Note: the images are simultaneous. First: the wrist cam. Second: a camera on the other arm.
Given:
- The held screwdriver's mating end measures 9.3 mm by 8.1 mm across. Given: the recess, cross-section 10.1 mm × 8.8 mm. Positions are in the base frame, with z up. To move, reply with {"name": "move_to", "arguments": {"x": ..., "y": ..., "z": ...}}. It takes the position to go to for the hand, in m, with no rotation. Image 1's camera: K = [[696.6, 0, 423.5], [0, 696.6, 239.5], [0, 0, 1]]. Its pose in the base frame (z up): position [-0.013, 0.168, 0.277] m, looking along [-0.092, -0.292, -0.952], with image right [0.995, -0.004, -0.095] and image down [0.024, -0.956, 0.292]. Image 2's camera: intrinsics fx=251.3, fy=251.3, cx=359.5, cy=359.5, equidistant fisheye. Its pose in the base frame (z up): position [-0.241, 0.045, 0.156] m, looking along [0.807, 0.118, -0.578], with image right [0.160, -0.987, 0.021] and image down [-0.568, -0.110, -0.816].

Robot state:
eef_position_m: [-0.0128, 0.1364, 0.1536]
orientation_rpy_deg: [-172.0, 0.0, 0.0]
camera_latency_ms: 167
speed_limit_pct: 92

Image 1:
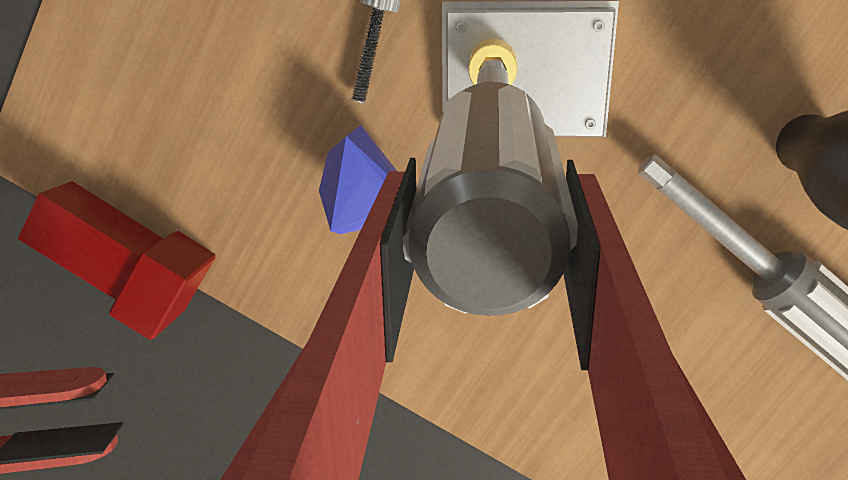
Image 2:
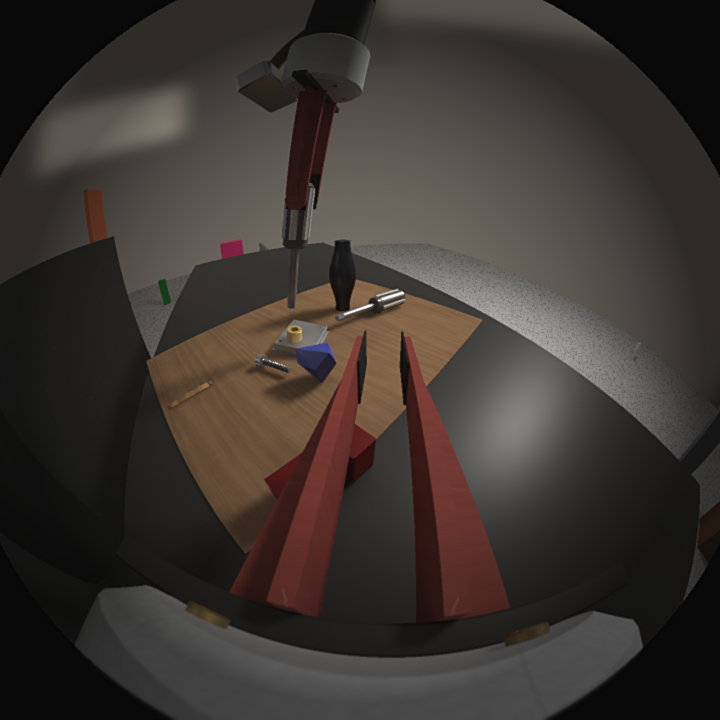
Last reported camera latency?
167 ms
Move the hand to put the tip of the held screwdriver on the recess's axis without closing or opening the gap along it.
{"name": "move_to", "arguments": {"x": -0.0128, "y": 0.1323, "z": 0.1530}}
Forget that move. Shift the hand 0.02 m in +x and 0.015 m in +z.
{"name": "move_to", "arguments": {"x": 0.0072, "y": 0.1364, "z": 0.1686}}
